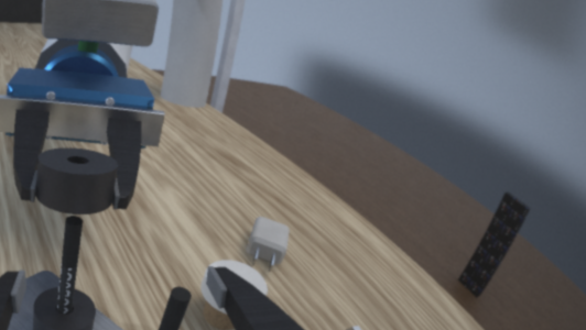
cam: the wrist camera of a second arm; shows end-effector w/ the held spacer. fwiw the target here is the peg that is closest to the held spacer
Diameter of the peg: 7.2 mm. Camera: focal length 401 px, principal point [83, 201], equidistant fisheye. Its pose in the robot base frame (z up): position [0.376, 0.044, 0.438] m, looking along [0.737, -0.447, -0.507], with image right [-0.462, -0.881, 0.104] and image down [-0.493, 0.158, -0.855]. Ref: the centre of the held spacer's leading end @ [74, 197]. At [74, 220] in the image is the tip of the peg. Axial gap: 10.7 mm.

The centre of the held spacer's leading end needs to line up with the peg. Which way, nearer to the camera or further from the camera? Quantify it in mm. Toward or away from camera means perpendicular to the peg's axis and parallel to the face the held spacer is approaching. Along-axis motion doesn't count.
0.0 mm
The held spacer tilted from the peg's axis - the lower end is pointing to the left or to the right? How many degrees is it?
Right, 0.3 degrees
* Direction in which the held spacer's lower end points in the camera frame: [-0.10, 0.90, 0.41]
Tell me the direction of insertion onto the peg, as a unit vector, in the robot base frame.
[0.00, 0.00, -1.00]
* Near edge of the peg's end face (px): [73, 225]
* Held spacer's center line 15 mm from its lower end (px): [77, 161]
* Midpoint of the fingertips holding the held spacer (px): [74, 199]
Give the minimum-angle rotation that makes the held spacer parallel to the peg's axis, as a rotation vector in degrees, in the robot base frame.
[-3, -5, 0]
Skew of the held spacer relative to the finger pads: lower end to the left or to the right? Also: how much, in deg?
Right, 0.2 degrees
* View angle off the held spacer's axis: 65.9 degrees
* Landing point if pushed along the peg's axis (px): [71, 220]
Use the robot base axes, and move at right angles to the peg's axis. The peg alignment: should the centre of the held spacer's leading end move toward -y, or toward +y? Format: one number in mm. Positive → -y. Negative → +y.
0.8
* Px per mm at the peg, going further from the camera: 1.4
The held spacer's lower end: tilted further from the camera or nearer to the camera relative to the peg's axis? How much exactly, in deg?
Nearer, 6.0 degrees
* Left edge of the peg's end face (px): [65, 219]
